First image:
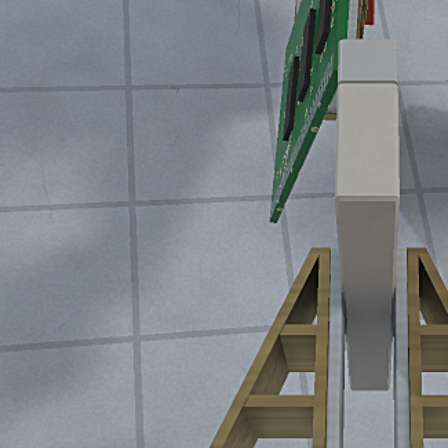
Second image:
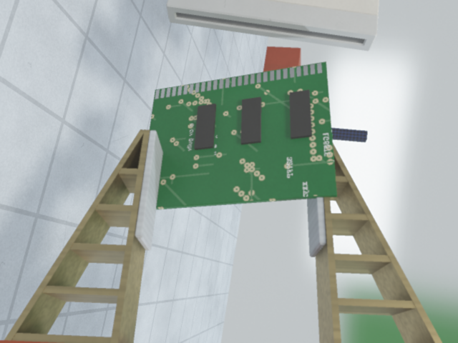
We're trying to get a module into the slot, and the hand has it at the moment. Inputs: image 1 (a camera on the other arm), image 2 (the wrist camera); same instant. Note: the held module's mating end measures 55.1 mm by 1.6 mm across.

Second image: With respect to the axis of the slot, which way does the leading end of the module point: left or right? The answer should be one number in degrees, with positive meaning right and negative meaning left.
-8

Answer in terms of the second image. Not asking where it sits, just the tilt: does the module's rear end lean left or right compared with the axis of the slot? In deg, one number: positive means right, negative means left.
+8

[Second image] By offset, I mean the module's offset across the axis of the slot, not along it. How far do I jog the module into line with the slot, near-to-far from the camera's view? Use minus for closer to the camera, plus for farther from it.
-12.8 mm

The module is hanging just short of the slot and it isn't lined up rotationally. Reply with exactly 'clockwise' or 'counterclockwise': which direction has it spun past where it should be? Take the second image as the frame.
counterclockwise

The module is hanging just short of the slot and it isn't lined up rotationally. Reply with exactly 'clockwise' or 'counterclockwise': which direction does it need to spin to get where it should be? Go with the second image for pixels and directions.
clockwise

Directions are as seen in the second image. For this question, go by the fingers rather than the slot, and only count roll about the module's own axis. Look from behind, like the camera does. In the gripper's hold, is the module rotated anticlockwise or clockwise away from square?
It's rotated anticlockwise by 17 degrees.

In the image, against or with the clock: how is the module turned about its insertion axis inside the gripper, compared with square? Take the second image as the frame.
against the clock

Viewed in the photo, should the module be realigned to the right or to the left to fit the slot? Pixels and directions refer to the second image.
Right

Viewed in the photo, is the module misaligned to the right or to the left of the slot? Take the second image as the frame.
Left

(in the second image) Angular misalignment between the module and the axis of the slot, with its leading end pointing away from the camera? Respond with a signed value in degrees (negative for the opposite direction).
+4

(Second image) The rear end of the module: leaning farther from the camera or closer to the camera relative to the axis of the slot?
Closer
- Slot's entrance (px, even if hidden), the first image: (369, 182)
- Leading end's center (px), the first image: (299, 161)
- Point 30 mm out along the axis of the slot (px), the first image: (369, 41)
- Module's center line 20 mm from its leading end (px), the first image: (308, 62)
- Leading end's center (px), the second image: (236, 77)
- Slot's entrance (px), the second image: (268, 28)
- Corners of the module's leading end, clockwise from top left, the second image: (157, 88), (323, 61), (323, 65), (159, 91)
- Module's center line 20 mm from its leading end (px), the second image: (233, 132)
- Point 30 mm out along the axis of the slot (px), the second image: (251, 116)
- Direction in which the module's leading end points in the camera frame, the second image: [0.04, -0.90, 0.43]
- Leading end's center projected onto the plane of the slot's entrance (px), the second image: (241, 52)
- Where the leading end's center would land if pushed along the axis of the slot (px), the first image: (297, 209)

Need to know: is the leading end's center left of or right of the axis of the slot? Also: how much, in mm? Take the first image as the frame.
11.6 mm left
